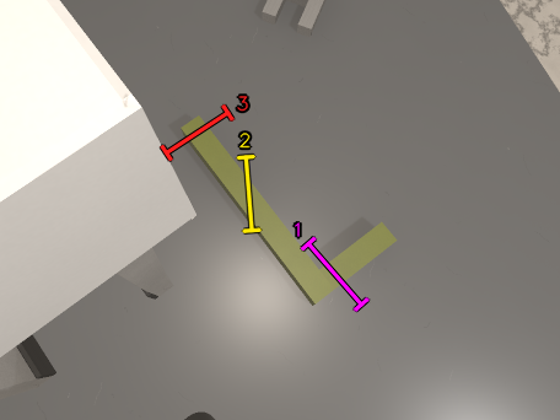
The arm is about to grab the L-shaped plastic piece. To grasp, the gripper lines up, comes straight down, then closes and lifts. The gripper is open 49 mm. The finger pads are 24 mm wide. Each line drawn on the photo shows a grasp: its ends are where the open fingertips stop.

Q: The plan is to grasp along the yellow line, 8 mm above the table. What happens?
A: A finger hits the L-shaped plastic piece on the way in.
